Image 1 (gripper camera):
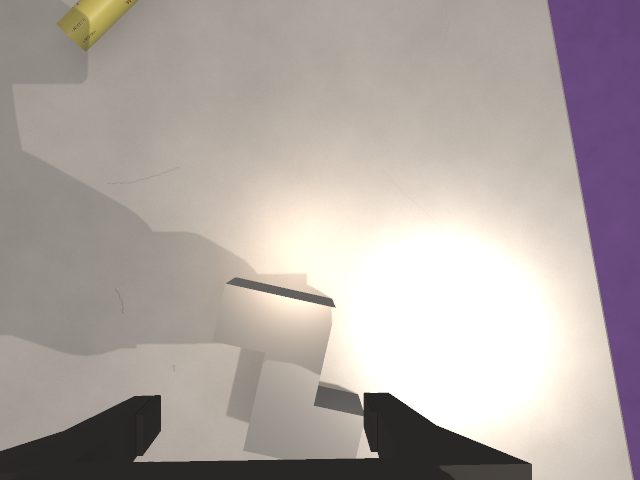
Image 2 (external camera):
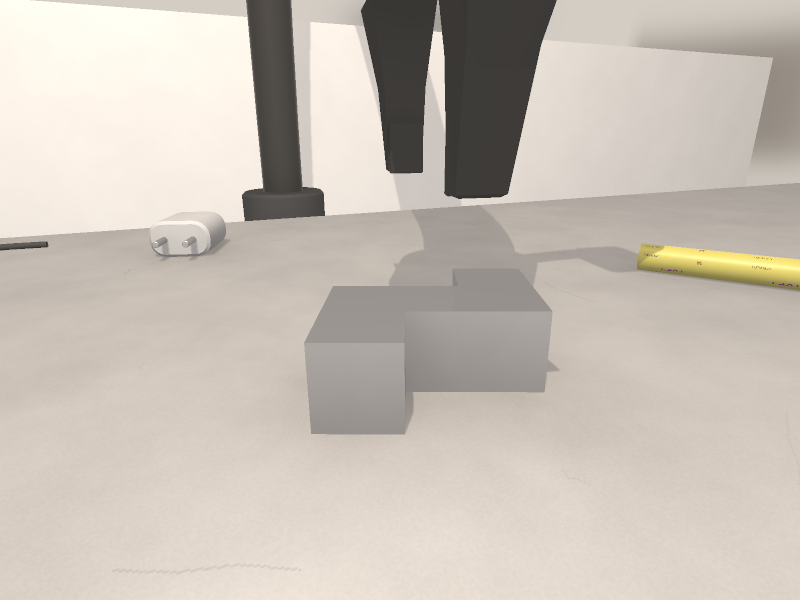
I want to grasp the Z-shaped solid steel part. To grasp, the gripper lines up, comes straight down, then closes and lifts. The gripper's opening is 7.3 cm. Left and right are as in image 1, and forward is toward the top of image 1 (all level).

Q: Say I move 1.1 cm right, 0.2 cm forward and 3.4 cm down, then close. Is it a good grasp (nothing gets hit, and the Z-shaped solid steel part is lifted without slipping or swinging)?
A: No
